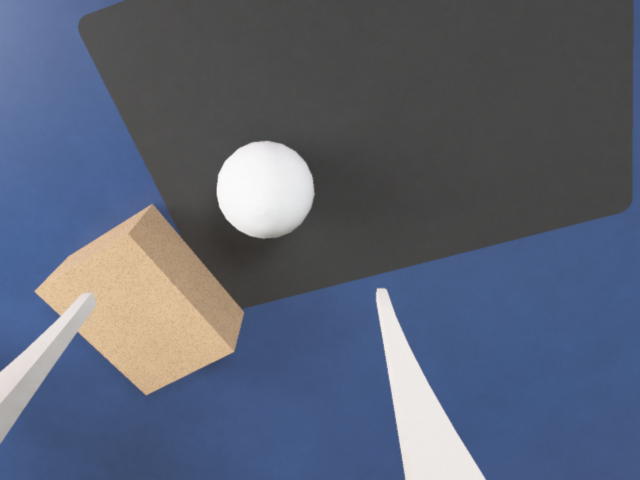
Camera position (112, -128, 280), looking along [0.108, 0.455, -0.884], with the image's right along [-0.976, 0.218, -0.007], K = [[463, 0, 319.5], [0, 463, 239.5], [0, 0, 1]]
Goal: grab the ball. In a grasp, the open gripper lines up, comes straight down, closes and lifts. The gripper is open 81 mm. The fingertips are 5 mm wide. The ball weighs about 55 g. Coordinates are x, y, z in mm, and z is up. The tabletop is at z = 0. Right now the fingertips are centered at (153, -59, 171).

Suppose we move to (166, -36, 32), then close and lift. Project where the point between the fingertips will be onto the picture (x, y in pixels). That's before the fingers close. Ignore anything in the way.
(265, 193)

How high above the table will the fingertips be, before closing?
32 mm

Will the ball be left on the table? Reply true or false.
false

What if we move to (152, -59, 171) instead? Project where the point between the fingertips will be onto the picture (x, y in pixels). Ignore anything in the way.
(239, 295)

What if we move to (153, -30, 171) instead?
(262, 369)

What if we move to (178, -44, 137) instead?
(197, 287)

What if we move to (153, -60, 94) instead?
(264, 192)
